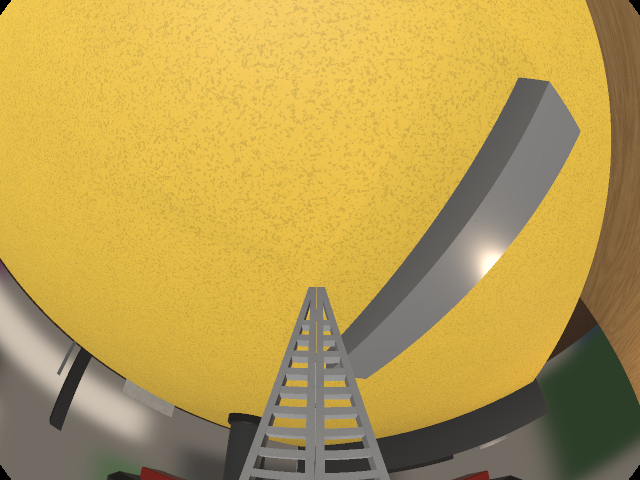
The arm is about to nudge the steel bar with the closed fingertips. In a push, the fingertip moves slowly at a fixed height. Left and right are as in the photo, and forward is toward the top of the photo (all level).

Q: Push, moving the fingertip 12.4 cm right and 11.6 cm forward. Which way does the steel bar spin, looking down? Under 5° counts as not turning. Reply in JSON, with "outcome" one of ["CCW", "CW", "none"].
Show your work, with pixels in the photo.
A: The push goes from [316, 289] to [546, 118].
In the photo, it goes mostly right.
The center of mass is at [439, 275].
The push's line passes above the center of mass.
Pushing right, above the center of mass, turns it clockwise.
Answer: {"outcome": "CW"}

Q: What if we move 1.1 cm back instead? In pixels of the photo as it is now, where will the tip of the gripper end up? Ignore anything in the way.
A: [316, 301]
